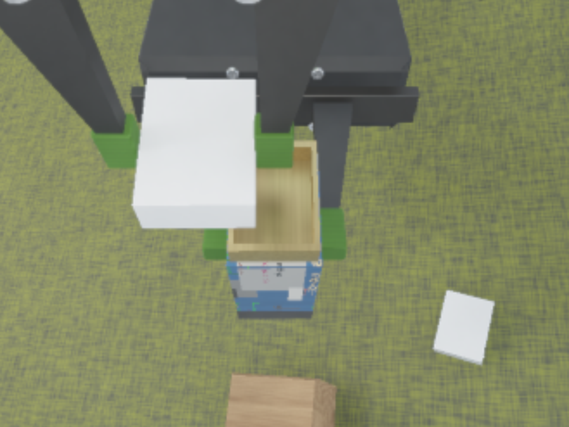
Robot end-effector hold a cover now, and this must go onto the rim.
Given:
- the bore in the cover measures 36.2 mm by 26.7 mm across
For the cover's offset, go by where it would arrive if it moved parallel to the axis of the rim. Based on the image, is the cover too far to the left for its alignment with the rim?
Yes
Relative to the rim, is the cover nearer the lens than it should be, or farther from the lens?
Farther
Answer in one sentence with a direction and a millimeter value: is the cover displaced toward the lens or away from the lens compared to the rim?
It is displaced 11.6 mm away from the lens.
